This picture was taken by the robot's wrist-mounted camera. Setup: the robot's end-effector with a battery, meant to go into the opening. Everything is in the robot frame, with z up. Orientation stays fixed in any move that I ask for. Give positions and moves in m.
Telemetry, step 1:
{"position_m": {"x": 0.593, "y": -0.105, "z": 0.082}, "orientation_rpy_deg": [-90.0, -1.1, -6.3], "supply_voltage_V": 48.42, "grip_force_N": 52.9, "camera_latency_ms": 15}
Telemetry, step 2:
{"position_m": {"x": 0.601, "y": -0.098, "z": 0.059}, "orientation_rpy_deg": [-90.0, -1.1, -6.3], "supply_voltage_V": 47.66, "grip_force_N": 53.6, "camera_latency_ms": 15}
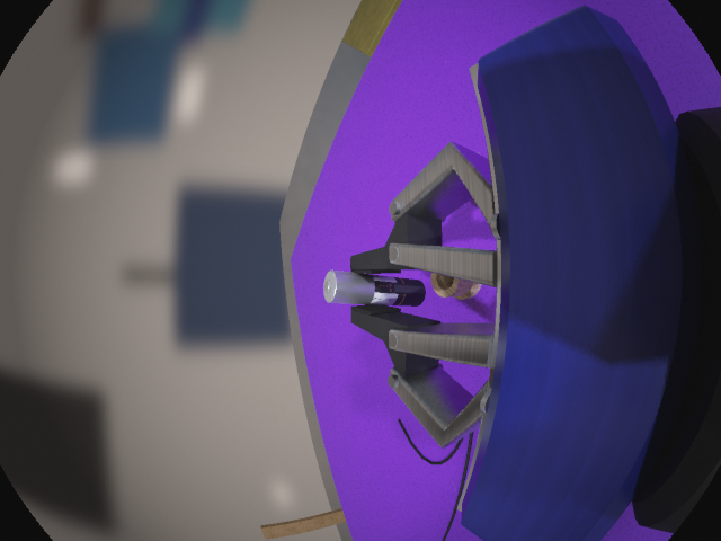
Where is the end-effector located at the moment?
{"x": 0.601, "y": -0.098, "z": 0.059}
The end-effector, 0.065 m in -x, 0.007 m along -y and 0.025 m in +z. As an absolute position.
{"x": 0.536, "y": -0.105, "z": 0.084}
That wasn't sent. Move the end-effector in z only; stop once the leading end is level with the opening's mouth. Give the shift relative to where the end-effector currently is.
{"x": 0.000, "y": 0.000, "z": -0.029}
